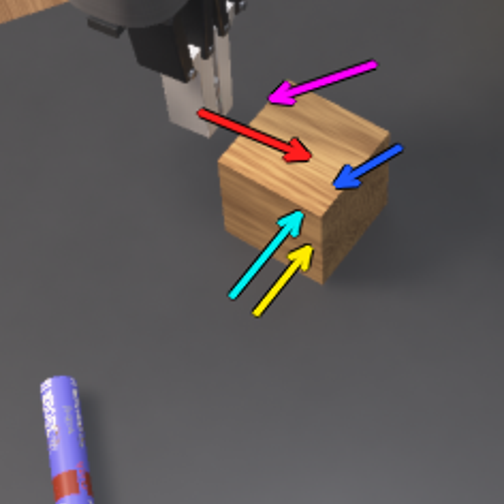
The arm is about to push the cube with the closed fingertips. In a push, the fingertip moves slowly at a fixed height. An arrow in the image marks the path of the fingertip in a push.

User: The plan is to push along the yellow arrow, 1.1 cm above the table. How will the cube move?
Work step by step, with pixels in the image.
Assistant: The push goes from (256, 313) to (308, 248).
In the image, it goes mostly up.
The center of mass is at (305, 182). Projected to the push's height, it's at (306, 202).
The push's line passes right of the center of mass.
Pushing up, right of the center of mass, turns it counterclockwise.
Answer: It slides, and turns counterclockwise by about 15° (seen from above).
